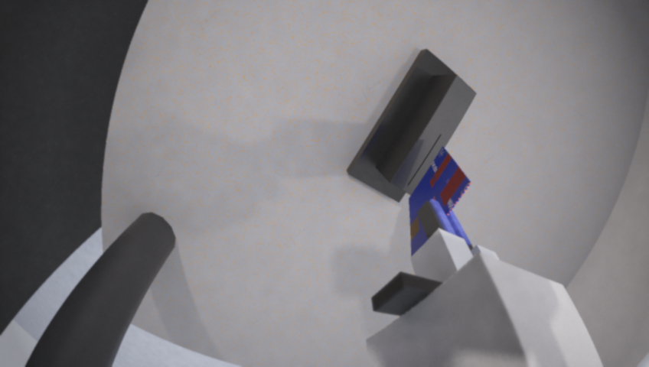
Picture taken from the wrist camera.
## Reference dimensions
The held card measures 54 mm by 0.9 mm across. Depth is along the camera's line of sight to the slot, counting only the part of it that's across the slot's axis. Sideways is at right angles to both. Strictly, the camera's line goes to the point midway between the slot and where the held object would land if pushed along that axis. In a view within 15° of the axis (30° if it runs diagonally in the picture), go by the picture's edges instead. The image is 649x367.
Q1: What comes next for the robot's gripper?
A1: Swing the held card's rear end 10° toward the top of the picture and 19° further from the camera, pivoting on its tip. Twist it 5° clockwise, as seen from its rear end. Shift the held card 9.0 mm toward the top of the picture. Then slide it straight in.

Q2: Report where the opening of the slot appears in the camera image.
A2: [424, 160]

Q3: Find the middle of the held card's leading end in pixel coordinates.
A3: [425, 173]

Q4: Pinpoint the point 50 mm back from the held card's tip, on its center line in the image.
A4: [433, 196]

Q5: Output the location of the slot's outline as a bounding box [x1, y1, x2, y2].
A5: [407, 134, 440, 184]

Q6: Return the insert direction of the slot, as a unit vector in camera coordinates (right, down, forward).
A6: [-0.09, -0.35, 0.93]

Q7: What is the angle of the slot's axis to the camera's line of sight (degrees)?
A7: 32°

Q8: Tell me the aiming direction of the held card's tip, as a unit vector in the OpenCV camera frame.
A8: [0.28, -0.34, 0.90]

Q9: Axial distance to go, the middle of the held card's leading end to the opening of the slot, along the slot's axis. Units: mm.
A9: 13.0 mm

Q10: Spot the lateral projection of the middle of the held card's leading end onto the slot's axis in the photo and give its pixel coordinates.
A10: [431, 164]

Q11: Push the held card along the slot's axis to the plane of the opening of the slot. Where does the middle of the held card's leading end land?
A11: [419, 168]

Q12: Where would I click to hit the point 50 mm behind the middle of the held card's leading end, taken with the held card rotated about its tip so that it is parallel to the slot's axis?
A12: [458, 197]
